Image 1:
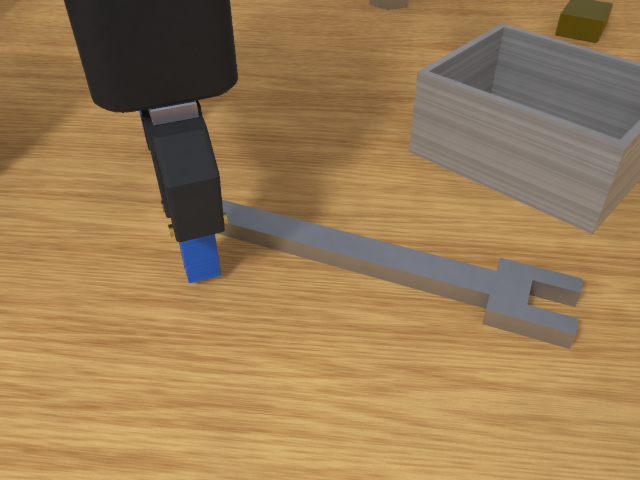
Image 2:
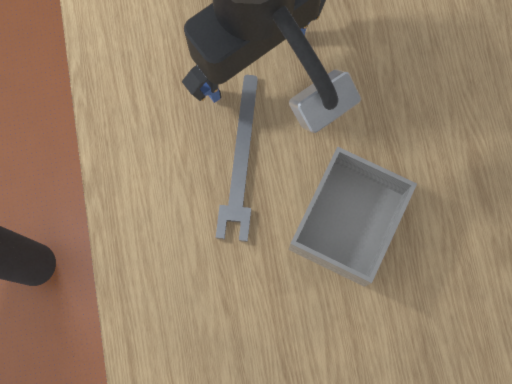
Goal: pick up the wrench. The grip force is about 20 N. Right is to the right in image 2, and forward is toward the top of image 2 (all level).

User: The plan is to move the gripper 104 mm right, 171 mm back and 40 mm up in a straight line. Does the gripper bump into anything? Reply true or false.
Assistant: true
